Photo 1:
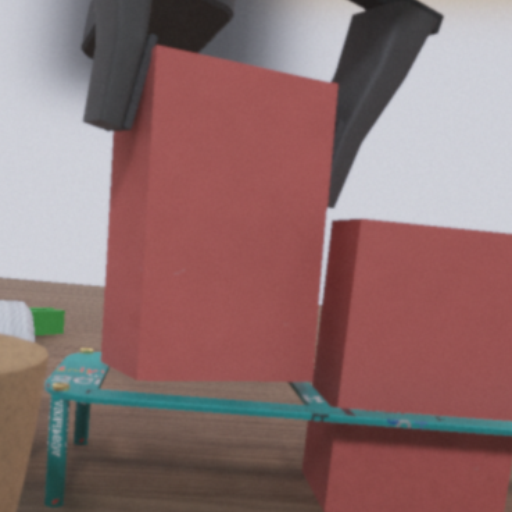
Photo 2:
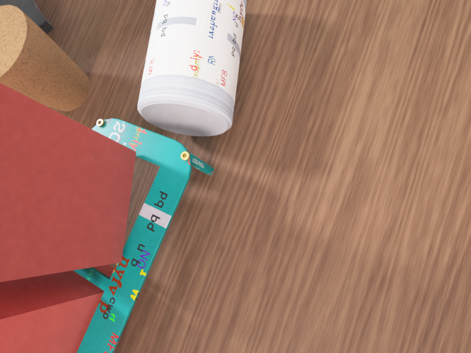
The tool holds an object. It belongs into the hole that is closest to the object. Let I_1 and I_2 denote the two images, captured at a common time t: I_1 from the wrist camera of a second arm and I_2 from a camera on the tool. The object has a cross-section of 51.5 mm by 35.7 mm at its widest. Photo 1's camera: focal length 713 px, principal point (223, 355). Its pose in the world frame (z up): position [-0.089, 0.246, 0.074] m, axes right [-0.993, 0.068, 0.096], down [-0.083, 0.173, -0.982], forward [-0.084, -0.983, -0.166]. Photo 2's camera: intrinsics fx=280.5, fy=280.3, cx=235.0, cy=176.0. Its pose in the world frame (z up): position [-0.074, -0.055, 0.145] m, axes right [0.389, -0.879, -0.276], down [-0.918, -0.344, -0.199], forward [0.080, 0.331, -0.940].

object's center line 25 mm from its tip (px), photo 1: (209, 284)
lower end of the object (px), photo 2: (96, 203)
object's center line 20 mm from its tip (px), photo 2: (62, 198)
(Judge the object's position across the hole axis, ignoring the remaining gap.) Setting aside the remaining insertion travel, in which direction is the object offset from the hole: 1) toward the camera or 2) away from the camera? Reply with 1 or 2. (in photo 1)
1
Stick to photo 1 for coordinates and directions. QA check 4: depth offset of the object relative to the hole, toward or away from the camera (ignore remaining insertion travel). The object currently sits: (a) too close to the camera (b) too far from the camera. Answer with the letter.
a
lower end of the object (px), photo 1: (203, 371)
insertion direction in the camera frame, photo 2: [0.28, 0.20, 0.94]
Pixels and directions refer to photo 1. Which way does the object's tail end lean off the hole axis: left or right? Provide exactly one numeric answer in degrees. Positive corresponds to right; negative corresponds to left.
-1
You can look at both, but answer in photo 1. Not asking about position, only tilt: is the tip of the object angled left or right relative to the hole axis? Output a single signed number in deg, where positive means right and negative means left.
1
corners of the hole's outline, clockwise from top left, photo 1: (110, 360), (286, 375), (310, 405), (97, 388)
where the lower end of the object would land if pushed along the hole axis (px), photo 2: (100, 204)
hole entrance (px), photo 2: (103, 205)
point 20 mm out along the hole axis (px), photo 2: (69, 200)
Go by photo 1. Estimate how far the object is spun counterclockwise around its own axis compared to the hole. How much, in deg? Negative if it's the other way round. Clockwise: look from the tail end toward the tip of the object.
20
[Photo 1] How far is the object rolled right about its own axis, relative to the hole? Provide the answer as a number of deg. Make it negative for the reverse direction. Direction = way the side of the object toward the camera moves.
20
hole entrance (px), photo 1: (202, 381)
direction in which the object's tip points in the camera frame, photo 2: [0.21, 0.20, 0.96]
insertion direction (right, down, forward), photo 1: [-0.10, 0.98, 0.17]
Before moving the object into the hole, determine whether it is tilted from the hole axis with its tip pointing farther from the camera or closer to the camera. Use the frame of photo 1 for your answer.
closer
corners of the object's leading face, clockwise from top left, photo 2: (73, 151), (136, 151), (121, 262), (55, 255)
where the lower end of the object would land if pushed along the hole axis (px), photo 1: (202, 382)
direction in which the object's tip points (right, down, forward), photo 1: [-0.07, 0.99, 0.11]
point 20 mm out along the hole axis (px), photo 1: (208, 313)
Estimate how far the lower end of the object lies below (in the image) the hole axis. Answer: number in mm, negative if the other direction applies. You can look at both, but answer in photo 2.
0
